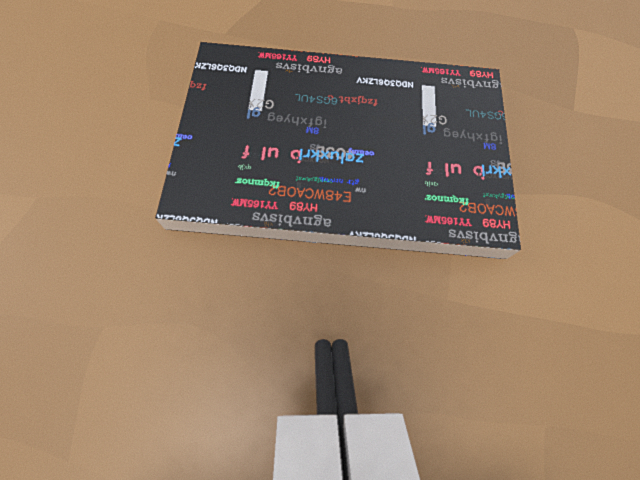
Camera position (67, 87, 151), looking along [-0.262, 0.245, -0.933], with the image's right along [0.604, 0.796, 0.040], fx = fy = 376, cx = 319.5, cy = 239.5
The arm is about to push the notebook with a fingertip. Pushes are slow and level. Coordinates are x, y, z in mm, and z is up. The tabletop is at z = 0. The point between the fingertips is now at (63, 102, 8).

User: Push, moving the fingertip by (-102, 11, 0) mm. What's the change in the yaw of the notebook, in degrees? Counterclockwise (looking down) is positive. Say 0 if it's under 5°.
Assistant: -25
